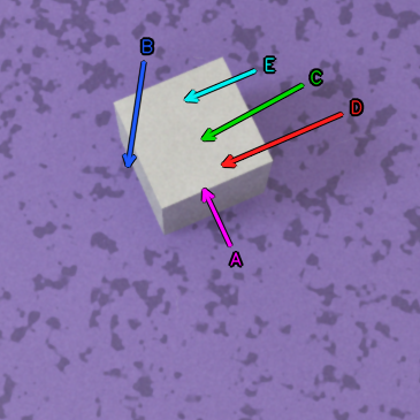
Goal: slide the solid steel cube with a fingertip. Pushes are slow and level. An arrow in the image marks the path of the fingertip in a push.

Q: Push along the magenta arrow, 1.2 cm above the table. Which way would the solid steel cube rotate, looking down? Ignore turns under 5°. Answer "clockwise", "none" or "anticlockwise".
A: none
